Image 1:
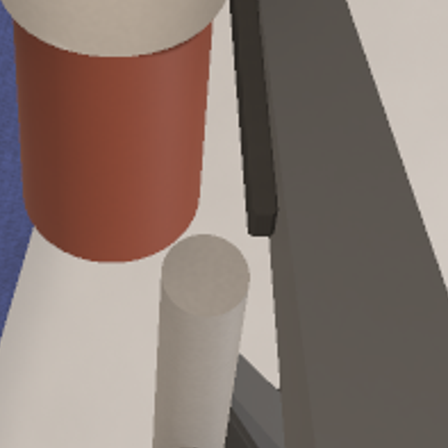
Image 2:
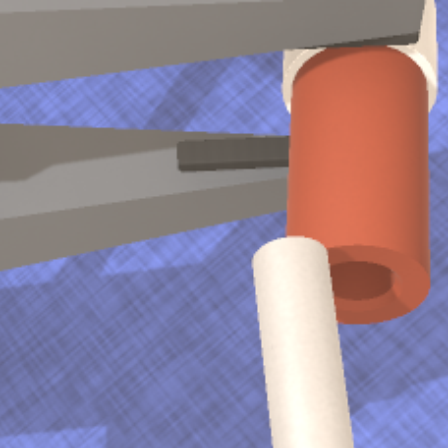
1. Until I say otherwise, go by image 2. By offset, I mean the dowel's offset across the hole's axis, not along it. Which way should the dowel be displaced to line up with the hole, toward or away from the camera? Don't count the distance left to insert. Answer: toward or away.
away

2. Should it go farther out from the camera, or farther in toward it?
Farther out from the camera, 11.6 mm.

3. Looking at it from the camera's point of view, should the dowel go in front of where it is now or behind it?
behind

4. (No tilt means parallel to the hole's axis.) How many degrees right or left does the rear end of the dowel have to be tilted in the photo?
7.9° left.

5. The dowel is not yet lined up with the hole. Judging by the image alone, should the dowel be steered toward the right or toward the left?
Toward the right
